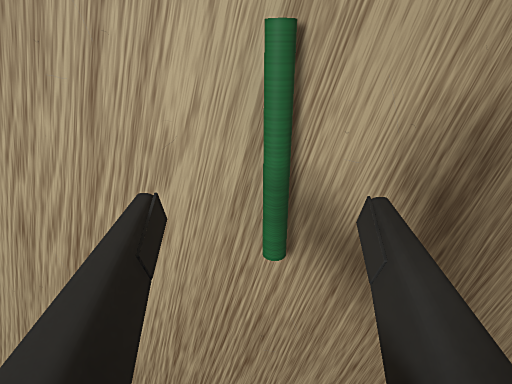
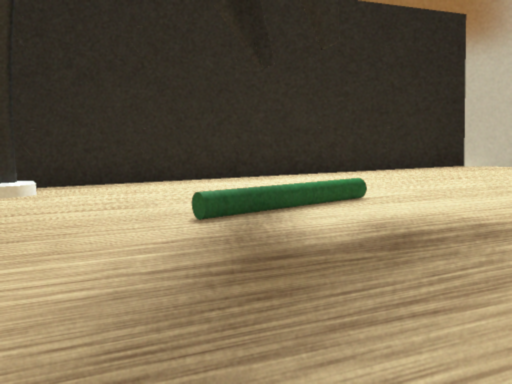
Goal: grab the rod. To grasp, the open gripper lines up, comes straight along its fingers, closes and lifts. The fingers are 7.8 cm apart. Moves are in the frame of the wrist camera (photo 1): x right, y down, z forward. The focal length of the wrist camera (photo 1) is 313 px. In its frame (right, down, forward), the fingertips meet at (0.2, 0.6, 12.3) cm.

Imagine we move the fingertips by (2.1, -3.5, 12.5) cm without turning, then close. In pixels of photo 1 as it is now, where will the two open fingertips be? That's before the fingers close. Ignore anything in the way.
(236, 155) and (334, 156)

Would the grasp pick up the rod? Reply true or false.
true

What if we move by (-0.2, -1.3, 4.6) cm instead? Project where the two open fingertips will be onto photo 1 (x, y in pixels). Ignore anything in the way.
(185, 178) and (329, 181)

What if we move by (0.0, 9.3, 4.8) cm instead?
(189, 371) and (331, 374)
